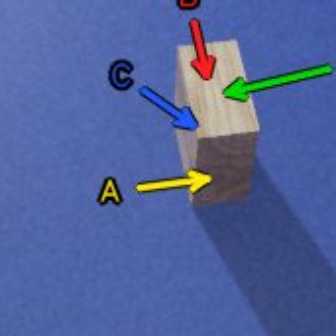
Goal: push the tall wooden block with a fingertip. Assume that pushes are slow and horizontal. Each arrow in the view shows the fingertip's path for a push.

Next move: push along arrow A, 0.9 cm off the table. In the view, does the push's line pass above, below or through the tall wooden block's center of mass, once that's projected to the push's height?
Below it

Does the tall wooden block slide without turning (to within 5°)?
No
